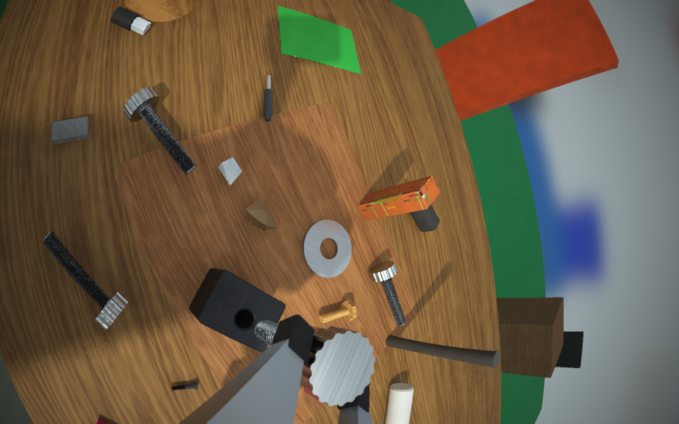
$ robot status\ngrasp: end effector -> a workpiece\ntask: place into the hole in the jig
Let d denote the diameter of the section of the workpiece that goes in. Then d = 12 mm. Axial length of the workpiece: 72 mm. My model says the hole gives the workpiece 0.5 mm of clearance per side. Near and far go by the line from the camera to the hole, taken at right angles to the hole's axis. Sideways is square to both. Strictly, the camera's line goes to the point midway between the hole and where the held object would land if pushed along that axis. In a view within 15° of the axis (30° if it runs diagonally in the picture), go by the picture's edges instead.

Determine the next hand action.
It's lined up and straight, so push it straight in.
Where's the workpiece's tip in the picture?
(264, 329)
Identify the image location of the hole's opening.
(245, 319)
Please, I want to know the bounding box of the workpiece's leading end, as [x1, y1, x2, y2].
[254, 319, 273, 339]
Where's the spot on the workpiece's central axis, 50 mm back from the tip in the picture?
(311, 354)
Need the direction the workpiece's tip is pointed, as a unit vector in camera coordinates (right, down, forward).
[-0.60, 0.14, 0.79]
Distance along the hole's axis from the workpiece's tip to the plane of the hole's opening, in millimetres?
33 mm
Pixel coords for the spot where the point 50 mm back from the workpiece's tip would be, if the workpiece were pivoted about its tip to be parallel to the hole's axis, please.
(312, 353)
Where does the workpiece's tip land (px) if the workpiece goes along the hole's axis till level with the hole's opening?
(244, 319)
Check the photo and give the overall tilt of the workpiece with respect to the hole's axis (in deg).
0°
